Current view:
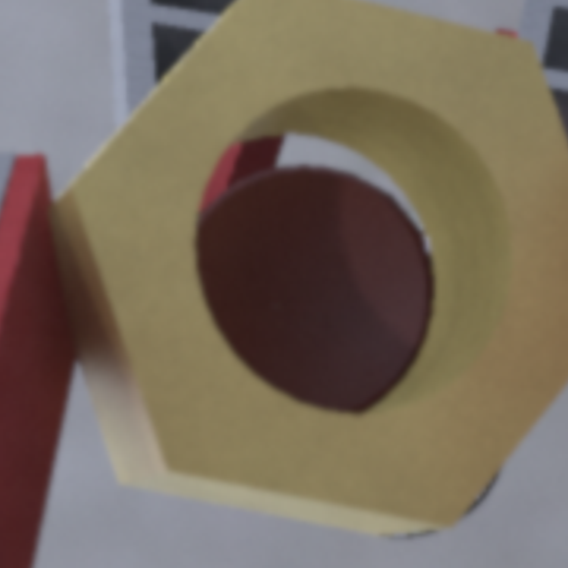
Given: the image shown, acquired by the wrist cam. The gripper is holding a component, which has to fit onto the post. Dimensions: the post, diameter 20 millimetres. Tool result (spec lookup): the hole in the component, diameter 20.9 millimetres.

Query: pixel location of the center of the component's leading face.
(292,281)
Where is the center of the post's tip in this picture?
(301,294)
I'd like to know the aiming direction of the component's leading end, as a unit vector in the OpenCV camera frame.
[-0.27, 0.17, 0.95]
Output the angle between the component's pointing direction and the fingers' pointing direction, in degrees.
41°
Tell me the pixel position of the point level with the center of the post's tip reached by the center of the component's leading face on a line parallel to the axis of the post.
(300,293)
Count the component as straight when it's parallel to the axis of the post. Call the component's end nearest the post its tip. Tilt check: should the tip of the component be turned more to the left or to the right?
right
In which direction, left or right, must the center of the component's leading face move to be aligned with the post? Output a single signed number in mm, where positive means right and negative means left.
0.0
